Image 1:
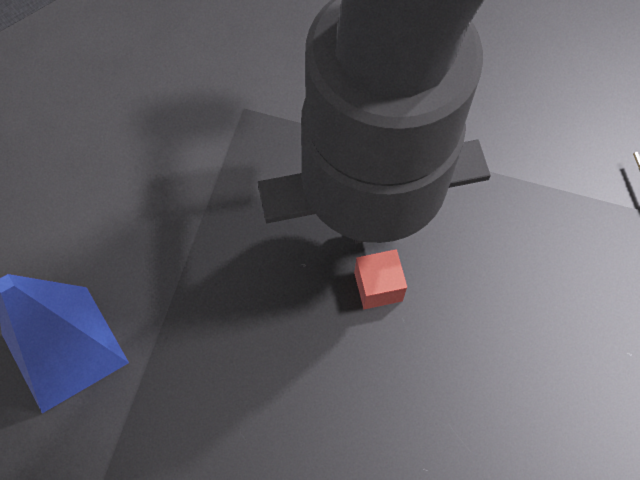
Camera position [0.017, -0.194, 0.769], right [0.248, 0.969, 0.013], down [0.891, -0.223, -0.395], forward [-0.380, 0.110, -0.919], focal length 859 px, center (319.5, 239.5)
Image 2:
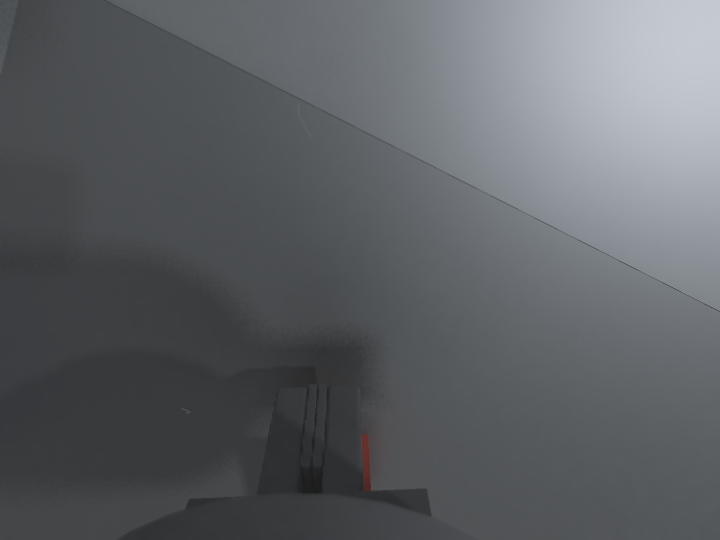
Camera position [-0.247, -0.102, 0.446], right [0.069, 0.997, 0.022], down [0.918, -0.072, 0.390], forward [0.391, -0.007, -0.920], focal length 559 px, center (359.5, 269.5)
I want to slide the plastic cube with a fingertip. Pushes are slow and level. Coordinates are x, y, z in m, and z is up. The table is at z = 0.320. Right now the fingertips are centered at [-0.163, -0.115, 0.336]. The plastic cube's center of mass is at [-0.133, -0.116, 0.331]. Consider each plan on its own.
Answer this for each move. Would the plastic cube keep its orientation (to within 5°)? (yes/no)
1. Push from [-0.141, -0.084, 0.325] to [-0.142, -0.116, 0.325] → no
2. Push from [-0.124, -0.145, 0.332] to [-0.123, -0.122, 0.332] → no
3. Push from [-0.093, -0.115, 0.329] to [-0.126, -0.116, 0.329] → yes
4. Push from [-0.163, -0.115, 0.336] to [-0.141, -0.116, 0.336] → yes
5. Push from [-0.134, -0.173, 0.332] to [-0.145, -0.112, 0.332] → no
